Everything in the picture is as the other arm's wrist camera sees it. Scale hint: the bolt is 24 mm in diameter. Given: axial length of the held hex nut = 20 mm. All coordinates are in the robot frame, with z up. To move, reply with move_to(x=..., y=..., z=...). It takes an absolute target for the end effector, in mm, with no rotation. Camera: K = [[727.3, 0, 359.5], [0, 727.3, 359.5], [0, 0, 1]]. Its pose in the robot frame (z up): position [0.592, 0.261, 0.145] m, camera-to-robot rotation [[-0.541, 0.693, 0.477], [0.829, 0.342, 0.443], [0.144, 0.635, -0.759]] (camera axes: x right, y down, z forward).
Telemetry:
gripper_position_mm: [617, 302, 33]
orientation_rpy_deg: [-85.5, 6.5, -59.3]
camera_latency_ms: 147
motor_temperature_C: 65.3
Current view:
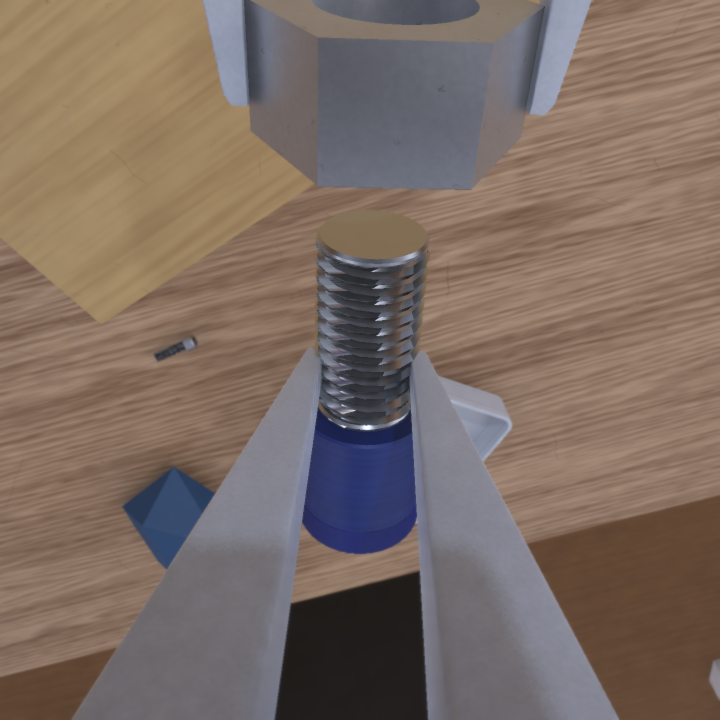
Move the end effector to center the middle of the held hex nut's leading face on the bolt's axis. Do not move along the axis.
move_to(x=617, y=304, z=17)
